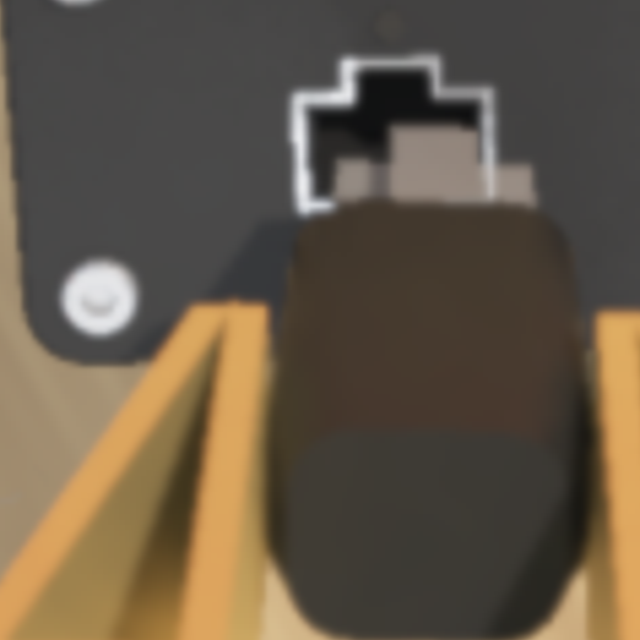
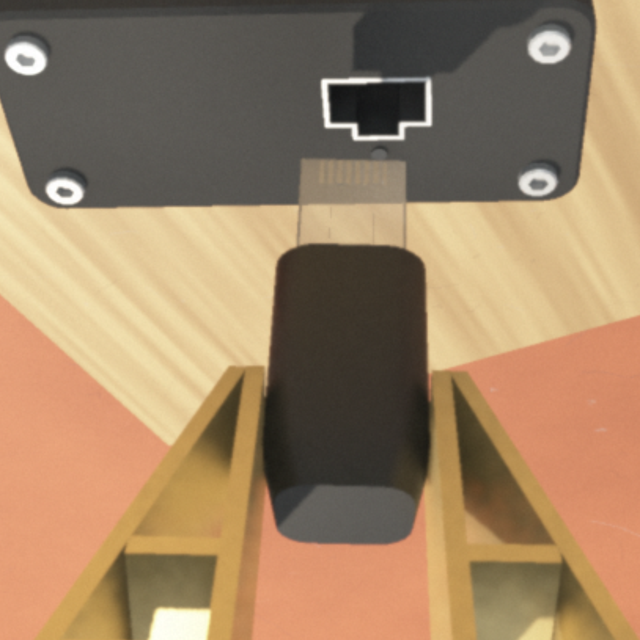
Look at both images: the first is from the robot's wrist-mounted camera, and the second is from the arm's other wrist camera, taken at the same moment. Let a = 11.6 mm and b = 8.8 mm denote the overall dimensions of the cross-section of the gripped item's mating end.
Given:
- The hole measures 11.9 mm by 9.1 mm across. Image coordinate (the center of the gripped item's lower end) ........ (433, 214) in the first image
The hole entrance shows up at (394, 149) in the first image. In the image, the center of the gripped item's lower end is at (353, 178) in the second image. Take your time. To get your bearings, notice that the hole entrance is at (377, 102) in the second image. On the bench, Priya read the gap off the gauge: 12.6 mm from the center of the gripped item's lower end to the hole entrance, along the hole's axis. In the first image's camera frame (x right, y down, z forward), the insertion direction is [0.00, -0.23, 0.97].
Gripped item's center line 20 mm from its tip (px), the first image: (431, 343)
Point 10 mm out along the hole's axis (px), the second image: (376, 162)
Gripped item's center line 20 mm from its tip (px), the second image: (349, 318)
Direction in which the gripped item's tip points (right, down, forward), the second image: [0.02, -0.72, 0.70]
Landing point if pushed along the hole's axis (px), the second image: (355, 102)
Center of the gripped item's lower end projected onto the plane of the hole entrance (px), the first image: (435, 148)

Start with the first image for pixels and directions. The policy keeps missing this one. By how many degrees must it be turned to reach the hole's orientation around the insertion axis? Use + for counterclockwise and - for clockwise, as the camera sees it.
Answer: 3°

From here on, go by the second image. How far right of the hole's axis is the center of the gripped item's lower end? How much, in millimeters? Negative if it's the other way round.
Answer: -2.7

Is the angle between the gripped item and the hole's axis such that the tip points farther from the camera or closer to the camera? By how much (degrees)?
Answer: 0°
